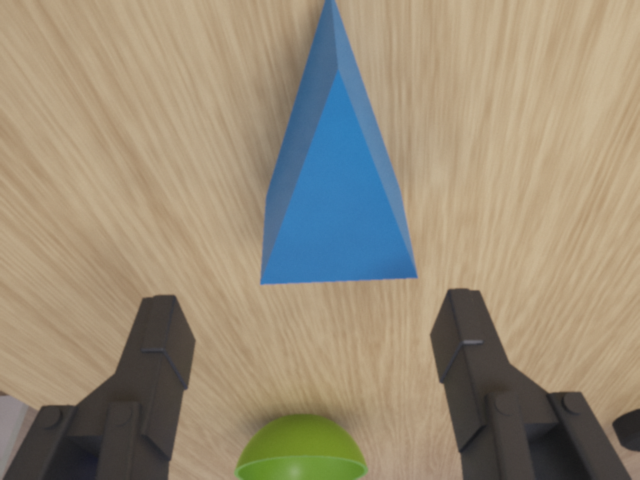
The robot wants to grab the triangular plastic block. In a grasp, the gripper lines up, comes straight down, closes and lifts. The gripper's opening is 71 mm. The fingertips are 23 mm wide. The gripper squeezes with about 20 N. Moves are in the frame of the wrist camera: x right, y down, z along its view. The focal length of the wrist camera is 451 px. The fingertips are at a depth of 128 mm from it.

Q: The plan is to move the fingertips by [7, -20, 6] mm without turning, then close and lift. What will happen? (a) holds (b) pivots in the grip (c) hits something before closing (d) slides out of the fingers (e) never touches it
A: e
